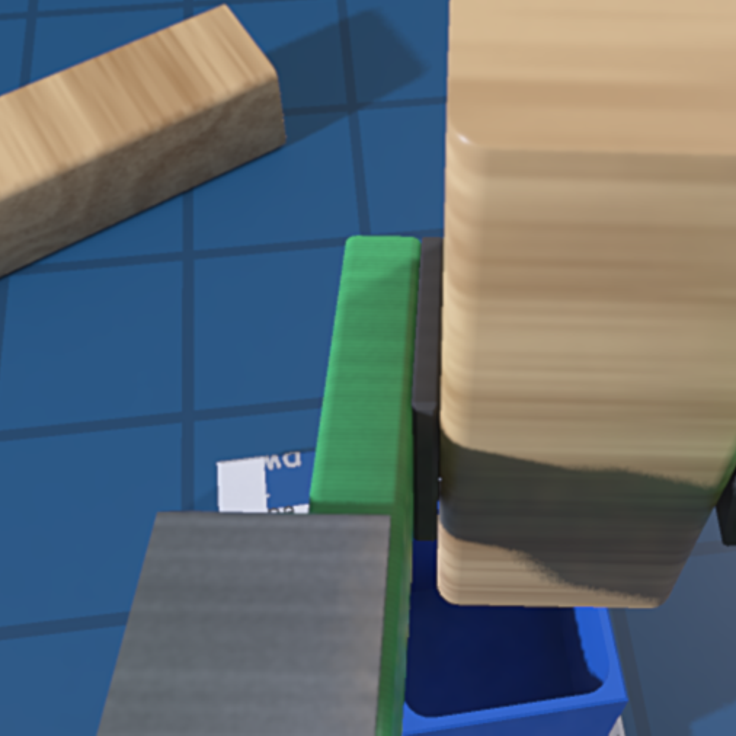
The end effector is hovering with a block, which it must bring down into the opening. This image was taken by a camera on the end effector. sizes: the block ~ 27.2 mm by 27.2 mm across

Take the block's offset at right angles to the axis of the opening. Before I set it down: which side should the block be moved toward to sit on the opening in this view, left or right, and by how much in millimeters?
Left, 4.8 millimeters
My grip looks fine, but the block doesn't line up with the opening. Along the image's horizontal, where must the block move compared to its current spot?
To the left of it.
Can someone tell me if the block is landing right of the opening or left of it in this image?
It's landing right of it.
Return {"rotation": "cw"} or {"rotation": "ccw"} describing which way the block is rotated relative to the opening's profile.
{"rotation": "cw"}
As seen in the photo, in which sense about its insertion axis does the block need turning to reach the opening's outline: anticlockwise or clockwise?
anticlockwise
